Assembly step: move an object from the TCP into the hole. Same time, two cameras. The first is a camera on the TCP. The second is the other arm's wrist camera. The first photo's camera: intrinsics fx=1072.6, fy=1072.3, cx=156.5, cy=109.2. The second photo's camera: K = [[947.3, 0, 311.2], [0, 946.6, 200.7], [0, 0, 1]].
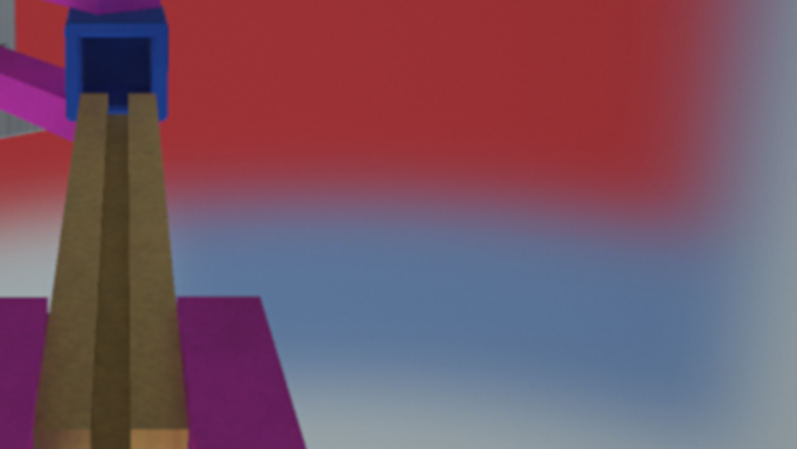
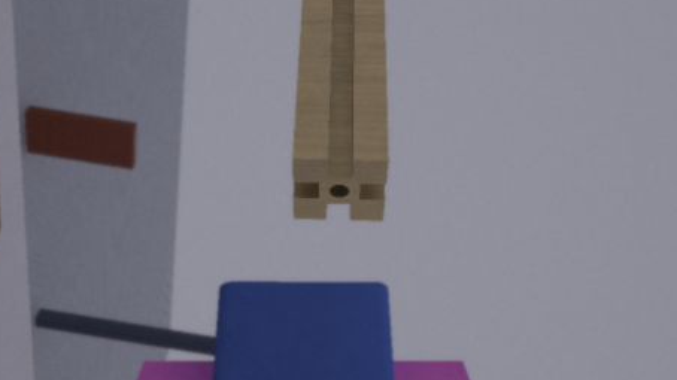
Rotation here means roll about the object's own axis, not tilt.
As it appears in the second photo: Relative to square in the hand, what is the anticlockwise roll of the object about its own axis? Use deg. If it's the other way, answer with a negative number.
0.0
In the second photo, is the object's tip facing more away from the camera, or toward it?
toward
